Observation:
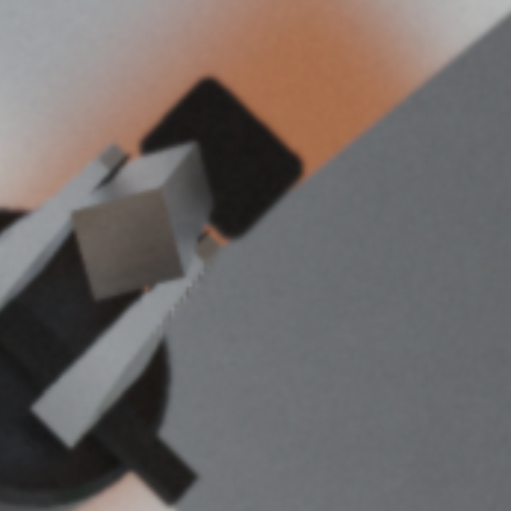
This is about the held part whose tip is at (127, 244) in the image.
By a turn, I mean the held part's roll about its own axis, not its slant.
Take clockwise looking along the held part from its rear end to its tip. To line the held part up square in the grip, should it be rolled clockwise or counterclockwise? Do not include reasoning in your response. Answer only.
clockwise

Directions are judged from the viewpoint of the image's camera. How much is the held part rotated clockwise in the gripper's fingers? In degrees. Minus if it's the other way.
+31

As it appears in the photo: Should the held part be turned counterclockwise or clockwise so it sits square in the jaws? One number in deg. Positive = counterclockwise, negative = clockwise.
+31

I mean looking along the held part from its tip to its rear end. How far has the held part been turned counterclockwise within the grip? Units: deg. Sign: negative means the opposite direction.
-31

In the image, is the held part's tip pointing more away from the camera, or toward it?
toward
